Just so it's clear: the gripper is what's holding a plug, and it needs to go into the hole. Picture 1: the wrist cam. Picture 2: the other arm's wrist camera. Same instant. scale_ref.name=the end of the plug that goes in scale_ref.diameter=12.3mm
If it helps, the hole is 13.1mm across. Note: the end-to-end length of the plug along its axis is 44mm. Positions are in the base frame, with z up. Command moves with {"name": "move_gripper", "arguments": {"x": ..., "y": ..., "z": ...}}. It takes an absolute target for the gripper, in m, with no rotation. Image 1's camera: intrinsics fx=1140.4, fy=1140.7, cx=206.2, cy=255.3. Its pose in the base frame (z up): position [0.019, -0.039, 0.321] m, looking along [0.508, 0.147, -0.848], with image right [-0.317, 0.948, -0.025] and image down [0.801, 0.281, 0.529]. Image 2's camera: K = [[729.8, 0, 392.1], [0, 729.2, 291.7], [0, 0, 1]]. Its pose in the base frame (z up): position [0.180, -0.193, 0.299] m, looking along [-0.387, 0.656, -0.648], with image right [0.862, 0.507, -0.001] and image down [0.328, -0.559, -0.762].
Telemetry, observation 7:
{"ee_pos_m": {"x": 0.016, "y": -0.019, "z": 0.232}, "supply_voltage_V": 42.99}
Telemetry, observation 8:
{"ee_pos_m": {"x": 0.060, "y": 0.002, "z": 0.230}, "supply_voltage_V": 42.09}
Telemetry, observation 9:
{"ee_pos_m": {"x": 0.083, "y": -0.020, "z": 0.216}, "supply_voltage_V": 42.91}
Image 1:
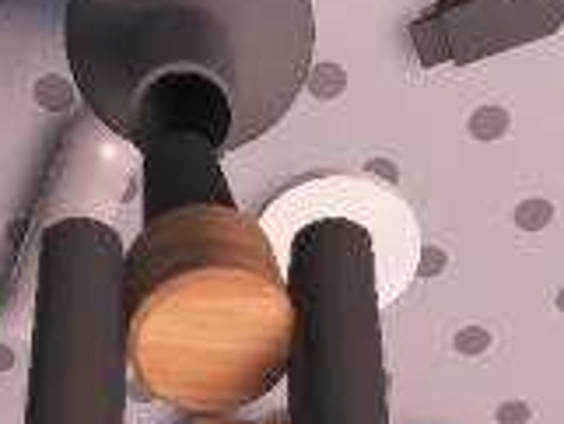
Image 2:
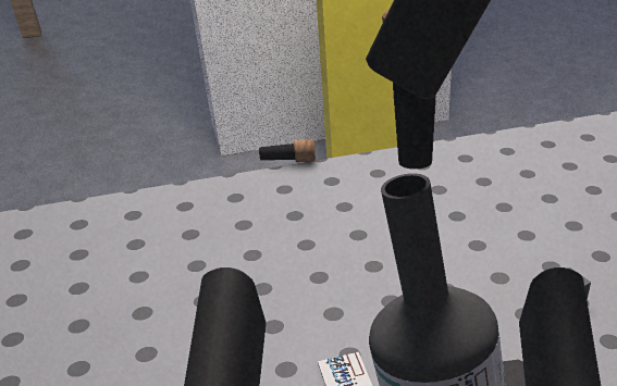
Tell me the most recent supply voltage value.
42.91 V
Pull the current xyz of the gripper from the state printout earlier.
{"x": 0.083, "y": -0.020, "z": 0.216}
